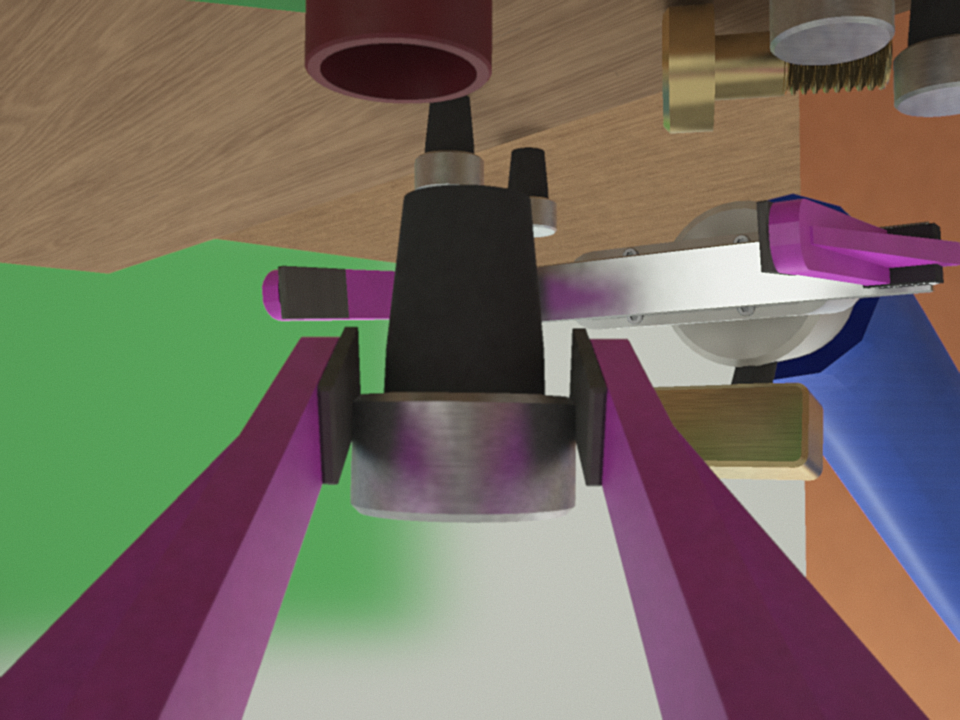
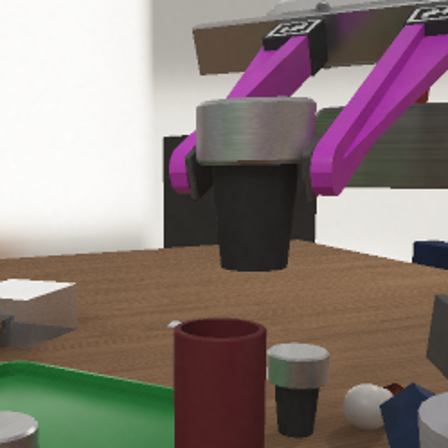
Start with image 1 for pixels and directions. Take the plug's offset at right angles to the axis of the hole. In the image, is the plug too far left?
No

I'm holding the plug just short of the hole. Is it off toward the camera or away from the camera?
It's off toward the camera.

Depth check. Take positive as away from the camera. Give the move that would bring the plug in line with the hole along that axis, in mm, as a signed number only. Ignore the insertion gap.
+1.0

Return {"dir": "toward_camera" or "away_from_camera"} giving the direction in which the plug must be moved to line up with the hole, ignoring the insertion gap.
{"dir": "away_from_camera"}
